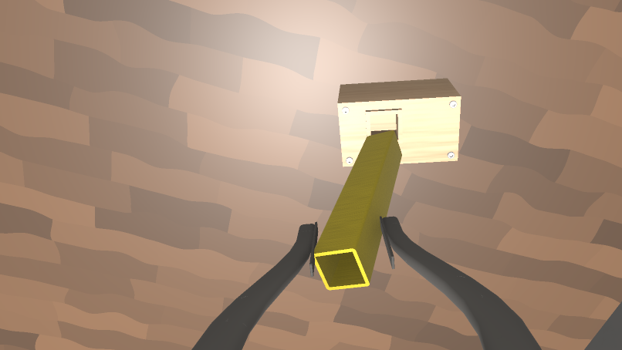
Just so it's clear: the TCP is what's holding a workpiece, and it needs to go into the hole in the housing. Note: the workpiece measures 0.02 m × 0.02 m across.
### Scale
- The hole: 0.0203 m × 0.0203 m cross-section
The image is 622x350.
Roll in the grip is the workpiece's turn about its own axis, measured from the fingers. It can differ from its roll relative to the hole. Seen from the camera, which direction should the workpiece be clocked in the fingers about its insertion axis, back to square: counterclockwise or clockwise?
clockwise
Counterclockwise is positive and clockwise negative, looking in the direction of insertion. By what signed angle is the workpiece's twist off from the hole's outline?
+15.7°
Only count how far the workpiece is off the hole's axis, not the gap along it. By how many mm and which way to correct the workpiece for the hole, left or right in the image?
1.9 mm right
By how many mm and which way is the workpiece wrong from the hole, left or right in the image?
1.9 mm left
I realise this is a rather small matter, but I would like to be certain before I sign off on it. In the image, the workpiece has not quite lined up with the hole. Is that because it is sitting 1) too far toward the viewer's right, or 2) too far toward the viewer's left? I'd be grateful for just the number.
2
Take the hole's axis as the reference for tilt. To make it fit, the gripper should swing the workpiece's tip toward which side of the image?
Left
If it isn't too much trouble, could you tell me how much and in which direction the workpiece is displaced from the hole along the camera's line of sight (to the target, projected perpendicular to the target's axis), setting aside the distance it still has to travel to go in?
1.8 mm away from the camera
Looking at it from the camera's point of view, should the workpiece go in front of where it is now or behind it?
front
